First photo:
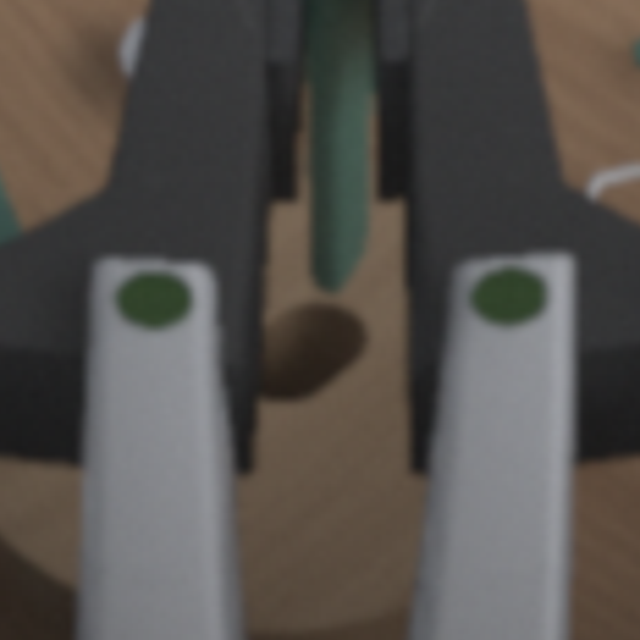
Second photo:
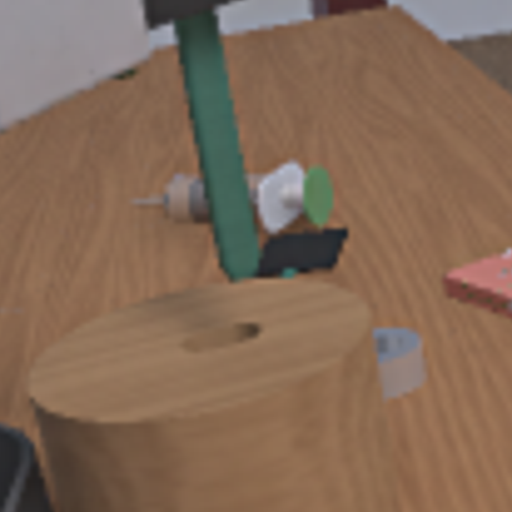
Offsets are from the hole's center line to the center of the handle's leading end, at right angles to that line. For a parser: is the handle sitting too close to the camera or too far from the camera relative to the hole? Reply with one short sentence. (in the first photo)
It is too far from the camera.

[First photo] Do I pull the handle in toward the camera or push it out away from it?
Pull it in toward the camera, 5.3 mm.

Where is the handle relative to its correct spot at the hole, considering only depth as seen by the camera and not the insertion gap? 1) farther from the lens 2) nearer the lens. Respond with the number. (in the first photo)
1

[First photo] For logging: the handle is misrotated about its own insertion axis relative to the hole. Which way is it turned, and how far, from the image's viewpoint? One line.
counterclockwise 15 degrees

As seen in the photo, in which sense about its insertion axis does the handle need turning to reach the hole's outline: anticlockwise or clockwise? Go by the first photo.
clockwise

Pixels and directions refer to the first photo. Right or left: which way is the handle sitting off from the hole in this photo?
right

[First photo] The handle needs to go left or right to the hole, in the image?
Left
